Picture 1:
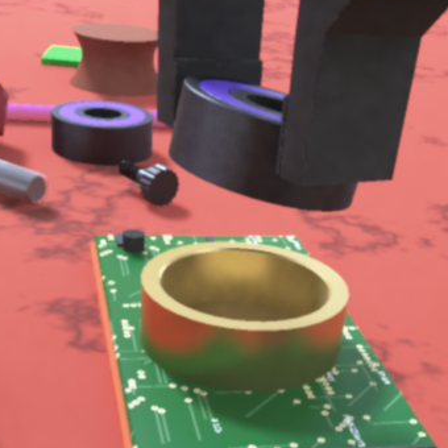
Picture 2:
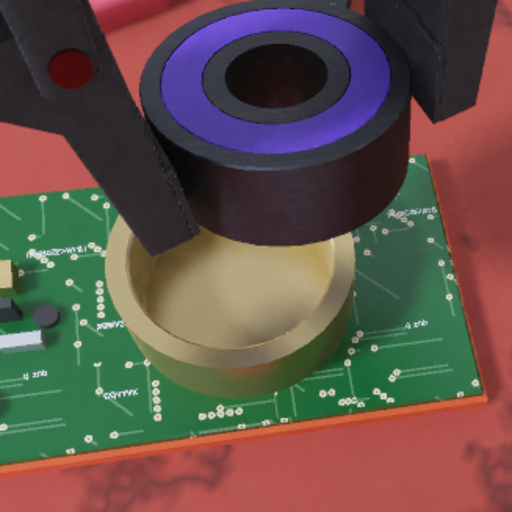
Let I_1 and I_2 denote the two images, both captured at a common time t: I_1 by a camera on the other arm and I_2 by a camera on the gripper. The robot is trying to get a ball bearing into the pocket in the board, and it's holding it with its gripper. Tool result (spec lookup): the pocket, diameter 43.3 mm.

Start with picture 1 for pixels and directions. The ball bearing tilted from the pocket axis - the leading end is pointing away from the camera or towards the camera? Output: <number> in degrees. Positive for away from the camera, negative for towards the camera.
-4
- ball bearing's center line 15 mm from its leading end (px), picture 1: (279, 109)

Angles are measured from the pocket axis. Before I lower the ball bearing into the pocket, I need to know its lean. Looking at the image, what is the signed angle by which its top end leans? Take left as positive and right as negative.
-10°

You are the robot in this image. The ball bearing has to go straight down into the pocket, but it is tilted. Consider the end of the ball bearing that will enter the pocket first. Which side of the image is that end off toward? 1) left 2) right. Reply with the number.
1
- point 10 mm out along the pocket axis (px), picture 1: (249, 245)
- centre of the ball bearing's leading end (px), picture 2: (287, 156)

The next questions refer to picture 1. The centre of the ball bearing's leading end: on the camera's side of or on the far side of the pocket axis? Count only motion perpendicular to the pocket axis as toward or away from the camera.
camera's side

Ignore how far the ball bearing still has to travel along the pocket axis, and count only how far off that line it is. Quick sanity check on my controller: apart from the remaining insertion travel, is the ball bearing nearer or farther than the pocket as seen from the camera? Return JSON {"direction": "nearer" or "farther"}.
{"direction": "nearer"}
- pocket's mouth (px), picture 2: (231, 255)
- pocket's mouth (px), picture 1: (245, 281)

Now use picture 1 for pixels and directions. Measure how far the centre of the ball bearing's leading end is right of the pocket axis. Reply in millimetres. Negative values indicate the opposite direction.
+1.3

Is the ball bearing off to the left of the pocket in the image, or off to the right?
It's off to the right.
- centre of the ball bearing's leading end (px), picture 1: (261, 175)
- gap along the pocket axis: 32.4 mm
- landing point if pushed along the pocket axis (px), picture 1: (248, 305)
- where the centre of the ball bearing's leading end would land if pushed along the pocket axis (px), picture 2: (296, 256)
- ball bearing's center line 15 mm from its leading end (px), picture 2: (277, 79)
